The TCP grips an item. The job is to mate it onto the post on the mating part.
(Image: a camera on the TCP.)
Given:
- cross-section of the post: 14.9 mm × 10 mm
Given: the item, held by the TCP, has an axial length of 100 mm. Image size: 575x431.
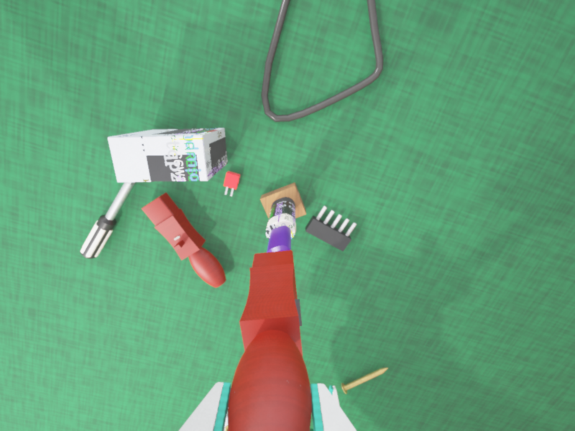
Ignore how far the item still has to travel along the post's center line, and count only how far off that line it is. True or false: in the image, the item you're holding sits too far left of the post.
True
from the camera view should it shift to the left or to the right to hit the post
to the right
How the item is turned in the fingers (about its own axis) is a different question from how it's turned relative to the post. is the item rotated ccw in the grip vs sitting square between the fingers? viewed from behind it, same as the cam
yes
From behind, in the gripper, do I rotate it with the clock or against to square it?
with
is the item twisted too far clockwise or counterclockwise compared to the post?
clockwise
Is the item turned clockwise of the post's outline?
Yes.
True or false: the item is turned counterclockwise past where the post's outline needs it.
False
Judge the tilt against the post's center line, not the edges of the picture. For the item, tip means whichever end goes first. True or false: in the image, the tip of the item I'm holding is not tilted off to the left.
False
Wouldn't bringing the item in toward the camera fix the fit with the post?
No
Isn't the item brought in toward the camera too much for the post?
Yes
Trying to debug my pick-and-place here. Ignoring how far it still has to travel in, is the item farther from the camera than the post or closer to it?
Closer
